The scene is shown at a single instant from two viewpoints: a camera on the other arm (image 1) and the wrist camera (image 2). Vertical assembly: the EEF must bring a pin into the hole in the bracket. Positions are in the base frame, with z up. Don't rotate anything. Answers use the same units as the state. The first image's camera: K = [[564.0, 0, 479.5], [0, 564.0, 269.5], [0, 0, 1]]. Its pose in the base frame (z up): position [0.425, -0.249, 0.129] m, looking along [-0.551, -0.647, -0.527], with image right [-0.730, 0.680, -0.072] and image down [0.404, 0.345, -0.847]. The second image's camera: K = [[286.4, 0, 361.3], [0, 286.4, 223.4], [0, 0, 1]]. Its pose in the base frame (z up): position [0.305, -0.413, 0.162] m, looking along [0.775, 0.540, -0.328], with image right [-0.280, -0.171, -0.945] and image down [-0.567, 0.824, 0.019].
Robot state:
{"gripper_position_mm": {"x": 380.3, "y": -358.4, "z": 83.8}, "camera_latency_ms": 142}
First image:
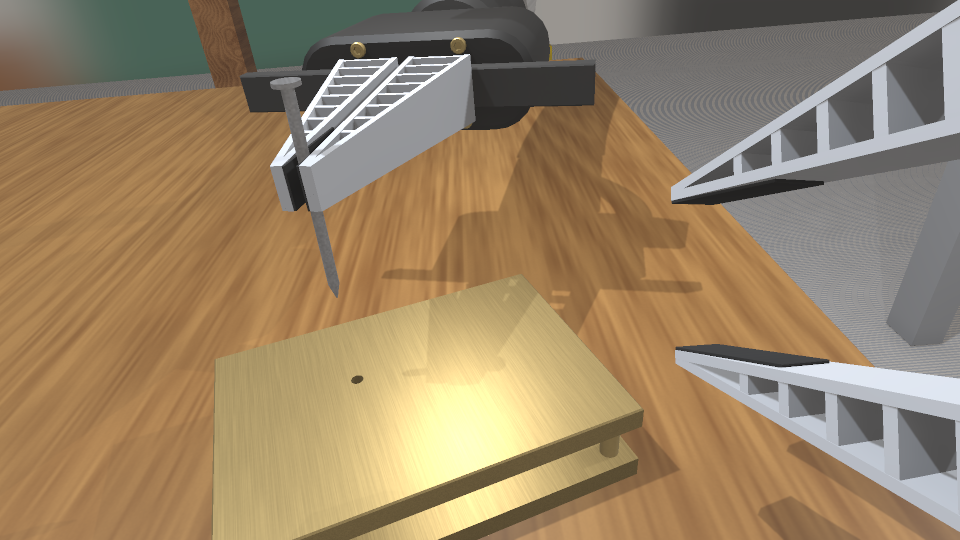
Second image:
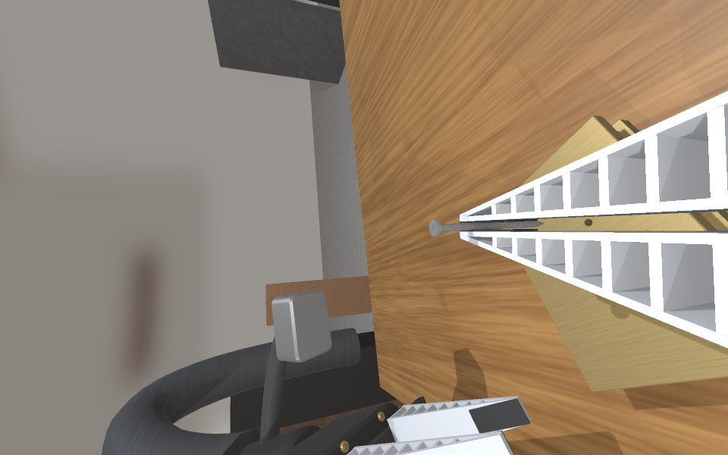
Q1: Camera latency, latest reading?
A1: 142 ms
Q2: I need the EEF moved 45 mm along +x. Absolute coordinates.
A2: {"x": 425.3, "y": -358.4, "z": 83.8}
